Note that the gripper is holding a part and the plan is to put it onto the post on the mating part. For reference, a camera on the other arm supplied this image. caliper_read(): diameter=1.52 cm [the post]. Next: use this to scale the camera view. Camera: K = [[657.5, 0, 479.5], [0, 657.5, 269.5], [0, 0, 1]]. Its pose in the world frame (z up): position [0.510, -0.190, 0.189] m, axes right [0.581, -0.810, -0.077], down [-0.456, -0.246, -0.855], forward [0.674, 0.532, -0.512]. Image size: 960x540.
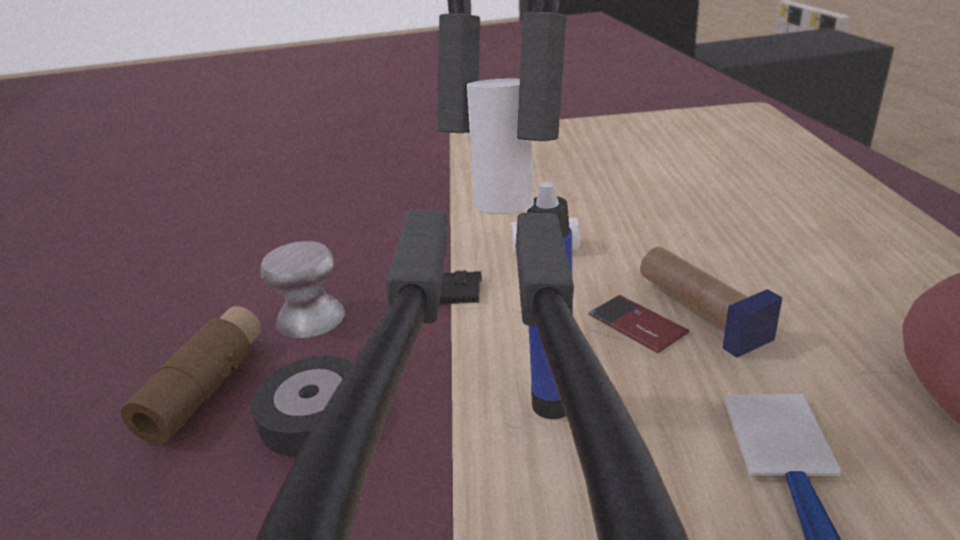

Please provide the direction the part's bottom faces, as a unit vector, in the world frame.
[-0.13, -0.07, -0.99]

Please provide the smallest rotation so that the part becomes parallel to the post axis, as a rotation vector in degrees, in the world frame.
[4, -7, 0]

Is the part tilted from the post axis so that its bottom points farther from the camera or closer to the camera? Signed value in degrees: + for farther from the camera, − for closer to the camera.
-8

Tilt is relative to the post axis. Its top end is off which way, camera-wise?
Away from the camera.

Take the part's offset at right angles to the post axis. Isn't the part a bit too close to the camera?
Yes

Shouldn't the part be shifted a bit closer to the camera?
No

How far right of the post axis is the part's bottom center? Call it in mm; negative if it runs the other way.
-14.0

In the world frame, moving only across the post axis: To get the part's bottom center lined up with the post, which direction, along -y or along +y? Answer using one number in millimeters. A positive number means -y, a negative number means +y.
+2.3

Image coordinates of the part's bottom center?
(504,205)

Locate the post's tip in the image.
(546,184)

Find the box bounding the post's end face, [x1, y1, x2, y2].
[539, 181, 553, 187]

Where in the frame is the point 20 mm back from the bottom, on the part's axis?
(501,141)

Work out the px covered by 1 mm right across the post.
3.0

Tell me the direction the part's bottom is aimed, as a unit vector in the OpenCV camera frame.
[0.06, 0.92, 0.39]

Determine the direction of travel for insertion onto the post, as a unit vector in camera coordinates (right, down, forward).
[0.08, 0.86, 0.51]

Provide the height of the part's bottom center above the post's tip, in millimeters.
1.4

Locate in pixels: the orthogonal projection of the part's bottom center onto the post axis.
(546,180)

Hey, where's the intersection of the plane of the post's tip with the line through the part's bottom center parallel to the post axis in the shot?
(504,209)

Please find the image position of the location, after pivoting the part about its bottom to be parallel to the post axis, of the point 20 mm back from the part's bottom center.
(500,144)
